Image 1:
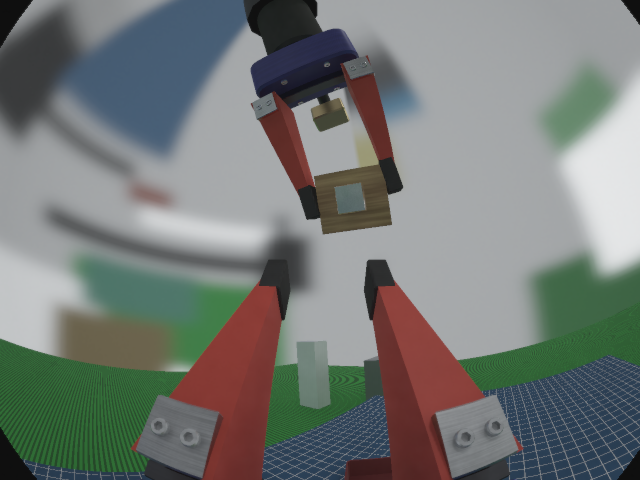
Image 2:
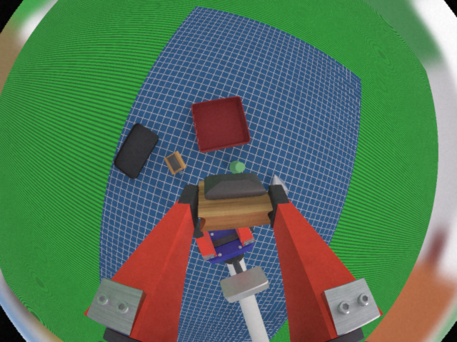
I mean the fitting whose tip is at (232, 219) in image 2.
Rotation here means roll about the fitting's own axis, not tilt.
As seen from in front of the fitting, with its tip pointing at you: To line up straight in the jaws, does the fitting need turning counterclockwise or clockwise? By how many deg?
Counterclockwise, 9°

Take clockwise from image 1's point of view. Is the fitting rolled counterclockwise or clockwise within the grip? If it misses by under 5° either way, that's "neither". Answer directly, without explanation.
Clockwise
